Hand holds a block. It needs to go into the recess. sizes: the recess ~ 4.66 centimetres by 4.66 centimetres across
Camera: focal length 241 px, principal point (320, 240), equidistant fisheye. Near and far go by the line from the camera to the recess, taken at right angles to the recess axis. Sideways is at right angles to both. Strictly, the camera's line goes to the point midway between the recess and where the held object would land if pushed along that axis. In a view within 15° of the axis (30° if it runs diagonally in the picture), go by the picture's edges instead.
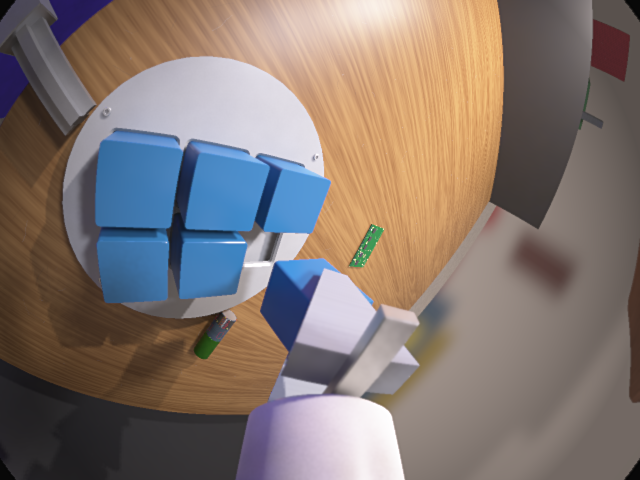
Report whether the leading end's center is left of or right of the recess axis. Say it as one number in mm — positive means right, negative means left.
-0.1
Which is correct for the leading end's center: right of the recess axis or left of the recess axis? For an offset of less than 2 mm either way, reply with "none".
none
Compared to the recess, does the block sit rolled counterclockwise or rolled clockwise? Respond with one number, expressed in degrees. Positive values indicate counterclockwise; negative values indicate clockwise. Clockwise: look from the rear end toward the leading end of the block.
0.0
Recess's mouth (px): (256, 243)
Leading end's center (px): (292, 285)
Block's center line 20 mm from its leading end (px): (308, 302)
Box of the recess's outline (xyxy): [228, 218, 285, 266]
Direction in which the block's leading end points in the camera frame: [-0.60, -0.48, 0.64]
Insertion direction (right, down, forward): [-0.60, -0.48, 0.64]
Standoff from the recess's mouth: 62.1 mm
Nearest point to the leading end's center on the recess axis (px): (292, 285)
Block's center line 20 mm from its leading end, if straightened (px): (308, 302)
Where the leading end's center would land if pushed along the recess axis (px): (256, 243)
